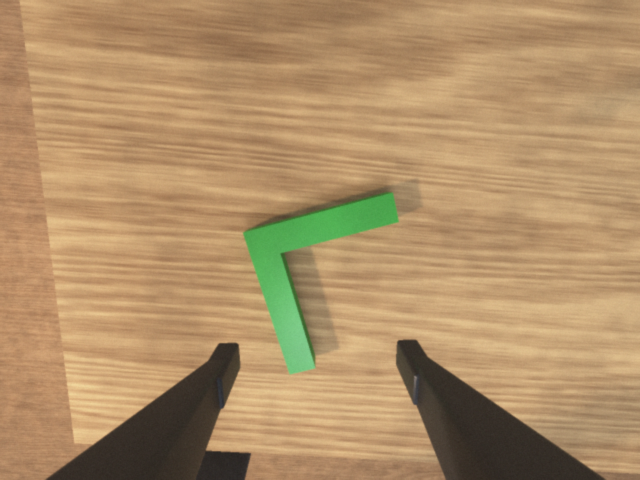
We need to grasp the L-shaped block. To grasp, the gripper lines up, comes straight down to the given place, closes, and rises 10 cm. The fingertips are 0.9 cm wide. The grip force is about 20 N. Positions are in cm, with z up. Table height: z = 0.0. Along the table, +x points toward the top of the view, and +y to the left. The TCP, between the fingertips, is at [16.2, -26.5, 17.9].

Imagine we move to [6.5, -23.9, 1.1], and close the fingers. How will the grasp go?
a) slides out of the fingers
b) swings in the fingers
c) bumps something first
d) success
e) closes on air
b

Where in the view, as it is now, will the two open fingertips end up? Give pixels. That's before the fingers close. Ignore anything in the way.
[264, 338] and [322, 337]

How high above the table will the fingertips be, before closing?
1.1 cm
